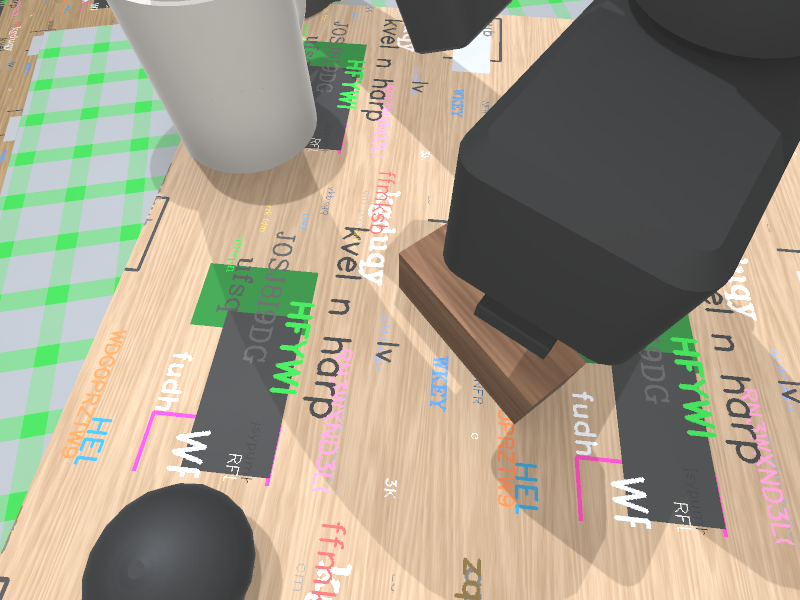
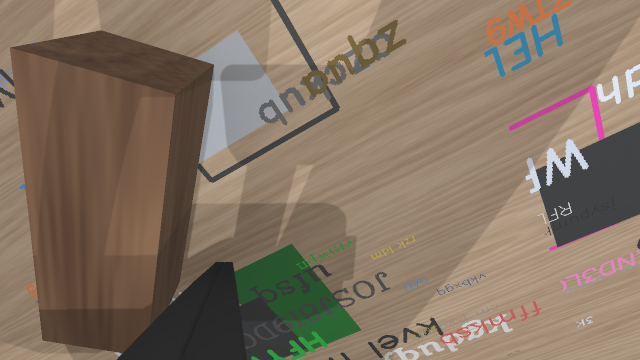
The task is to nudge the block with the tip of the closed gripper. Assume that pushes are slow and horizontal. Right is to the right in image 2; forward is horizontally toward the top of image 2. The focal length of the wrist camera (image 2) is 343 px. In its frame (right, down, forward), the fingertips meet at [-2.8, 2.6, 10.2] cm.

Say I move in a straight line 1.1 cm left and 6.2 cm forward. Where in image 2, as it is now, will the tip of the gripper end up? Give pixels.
[132, 43]

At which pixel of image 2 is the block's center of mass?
[125, 207]

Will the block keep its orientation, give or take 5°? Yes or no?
No

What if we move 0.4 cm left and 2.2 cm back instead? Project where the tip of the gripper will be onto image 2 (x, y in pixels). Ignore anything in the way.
[221, 318]

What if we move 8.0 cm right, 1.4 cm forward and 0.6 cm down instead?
[493, 212]
